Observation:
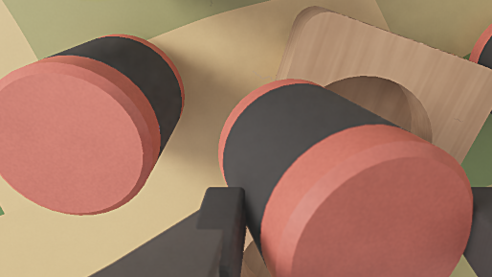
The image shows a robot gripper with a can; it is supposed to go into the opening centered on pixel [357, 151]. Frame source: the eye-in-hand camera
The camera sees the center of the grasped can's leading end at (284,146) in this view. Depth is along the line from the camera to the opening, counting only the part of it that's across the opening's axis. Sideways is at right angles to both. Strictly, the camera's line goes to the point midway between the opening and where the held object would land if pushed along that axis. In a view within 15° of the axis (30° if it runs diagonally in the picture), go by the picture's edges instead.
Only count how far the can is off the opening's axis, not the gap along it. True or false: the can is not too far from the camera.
True

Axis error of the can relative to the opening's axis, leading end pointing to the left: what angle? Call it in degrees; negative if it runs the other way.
15

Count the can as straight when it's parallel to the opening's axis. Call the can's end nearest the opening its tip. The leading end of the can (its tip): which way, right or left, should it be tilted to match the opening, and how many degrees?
Right, 15°

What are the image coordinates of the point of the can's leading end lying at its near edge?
(261,91)

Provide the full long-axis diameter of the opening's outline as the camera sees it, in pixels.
153 px

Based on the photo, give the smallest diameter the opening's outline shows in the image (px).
135 px

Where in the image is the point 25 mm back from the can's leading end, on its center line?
(318,181)

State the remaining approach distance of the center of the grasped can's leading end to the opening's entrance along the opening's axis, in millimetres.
10.5 mm

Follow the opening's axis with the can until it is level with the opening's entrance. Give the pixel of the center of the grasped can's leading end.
(282,133)

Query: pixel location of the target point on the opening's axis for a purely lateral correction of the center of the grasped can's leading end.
(365,164)

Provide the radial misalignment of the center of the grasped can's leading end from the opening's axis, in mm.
25.9 mm
